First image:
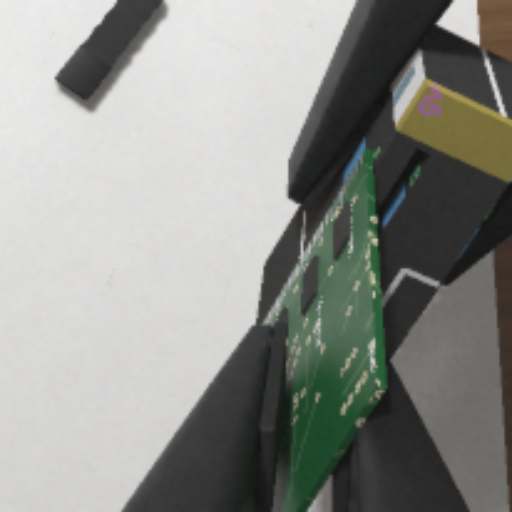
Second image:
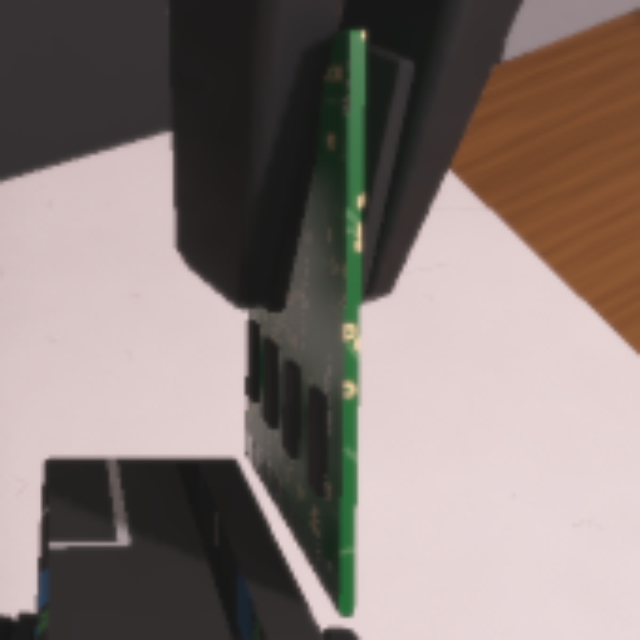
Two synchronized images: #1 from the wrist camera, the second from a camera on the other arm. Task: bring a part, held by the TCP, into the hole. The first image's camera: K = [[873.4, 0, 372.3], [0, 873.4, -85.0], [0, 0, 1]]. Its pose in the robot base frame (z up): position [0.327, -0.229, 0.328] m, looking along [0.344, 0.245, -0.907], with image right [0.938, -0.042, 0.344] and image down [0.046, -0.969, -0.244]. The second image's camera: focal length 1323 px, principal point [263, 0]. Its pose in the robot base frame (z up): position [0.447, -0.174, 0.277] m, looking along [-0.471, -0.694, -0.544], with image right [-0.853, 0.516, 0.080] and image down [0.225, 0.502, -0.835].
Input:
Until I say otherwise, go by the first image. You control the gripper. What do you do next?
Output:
Shift the part 10.6 mm right and 1.0 mm away from the camera. Then push it straight in.
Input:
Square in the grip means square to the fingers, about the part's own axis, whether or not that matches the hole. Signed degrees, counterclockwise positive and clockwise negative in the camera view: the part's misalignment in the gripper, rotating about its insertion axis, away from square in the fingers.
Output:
-24°
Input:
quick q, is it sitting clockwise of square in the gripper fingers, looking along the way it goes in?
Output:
yes
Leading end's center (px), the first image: [305, 257]
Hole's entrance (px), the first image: [354, 261]
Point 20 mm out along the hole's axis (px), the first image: [354, 331]
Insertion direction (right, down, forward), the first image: [-0.02, -0.31, 0.95]
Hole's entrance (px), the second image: [213, 534]
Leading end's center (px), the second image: [289, 521]
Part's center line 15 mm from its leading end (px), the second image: [292, 398]
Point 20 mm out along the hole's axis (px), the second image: [220, 365]
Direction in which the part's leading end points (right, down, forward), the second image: [-0.02, 1.00, -0.07]
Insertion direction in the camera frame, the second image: [-0.04, 1.00, -0.07]
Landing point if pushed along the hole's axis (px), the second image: [289, 524]
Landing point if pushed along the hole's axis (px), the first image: [305, 256]
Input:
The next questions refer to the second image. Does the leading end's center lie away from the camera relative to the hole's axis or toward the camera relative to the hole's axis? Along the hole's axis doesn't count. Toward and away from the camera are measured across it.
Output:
Away
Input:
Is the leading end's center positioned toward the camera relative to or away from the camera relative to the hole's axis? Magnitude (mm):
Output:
Away, 5.2 mm
